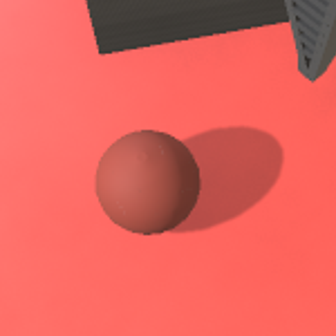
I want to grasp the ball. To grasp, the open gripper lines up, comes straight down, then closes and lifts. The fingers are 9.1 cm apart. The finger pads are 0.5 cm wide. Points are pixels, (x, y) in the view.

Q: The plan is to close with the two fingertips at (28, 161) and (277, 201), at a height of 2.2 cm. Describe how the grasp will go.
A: It's held firmly, and lifts cleanly.
